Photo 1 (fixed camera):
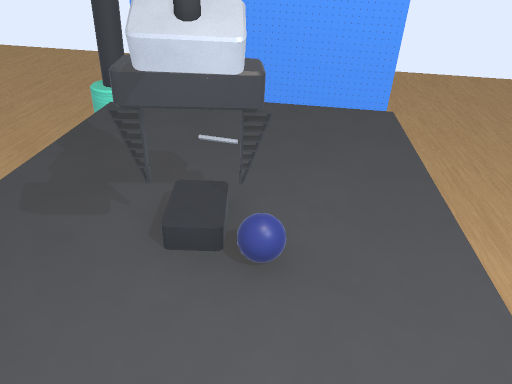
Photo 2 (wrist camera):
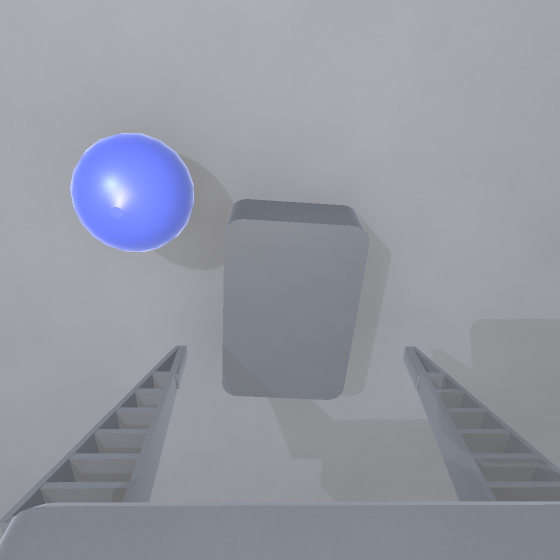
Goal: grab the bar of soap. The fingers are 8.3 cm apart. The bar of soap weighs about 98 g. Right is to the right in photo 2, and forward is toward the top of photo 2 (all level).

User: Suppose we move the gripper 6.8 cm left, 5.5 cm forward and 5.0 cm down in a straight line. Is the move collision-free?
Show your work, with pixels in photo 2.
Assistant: Path of the gripper's tip: (296, 352) to (133, 175)
Height above the table: 4.6 cm to -0.5 cm
After 4.2 cm, a finger hits the bar of soap at (330, 269).
Answer: No.
